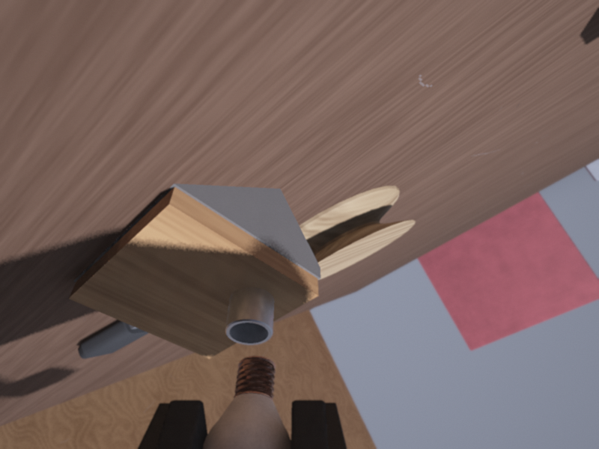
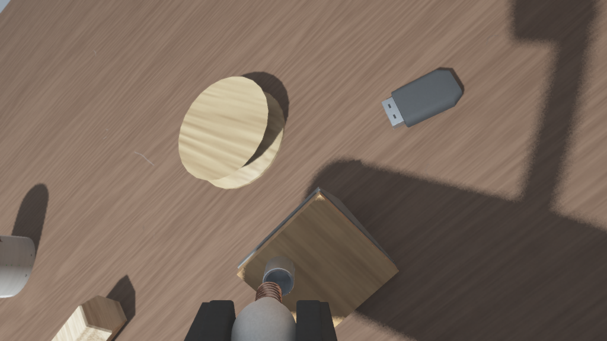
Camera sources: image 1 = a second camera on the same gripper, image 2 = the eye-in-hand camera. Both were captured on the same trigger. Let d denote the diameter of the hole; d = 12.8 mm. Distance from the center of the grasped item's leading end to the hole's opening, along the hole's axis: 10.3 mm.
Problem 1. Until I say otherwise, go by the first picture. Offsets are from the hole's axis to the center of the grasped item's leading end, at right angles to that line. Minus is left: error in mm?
3.5 mm

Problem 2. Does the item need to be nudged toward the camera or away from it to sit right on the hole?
Toward it

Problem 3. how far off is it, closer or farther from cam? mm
farther, 1.0 mm
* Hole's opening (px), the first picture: (248, 333)
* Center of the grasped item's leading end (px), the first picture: (257, 364)
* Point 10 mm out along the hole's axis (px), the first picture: (246, 361)
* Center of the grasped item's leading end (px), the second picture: (269, 292)
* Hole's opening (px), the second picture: (278, 282)
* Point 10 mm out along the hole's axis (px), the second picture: (276, 294)
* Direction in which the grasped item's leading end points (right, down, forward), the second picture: [-0.04, -0.21, 0.98]
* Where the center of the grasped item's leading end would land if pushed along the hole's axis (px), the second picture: (271, 280)
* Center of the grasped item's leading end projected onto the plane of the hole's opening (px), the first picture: (259, 335)

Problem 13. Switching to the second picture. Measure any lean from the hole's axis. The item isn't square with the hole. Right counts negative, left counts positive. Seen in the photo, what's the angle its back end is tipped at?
-2°

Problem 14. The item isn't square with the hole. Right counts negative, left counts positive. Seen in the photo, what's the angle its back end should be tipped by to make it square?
2°

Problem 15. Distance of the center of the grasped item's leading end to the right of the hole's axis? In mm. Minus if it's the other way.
-3.5
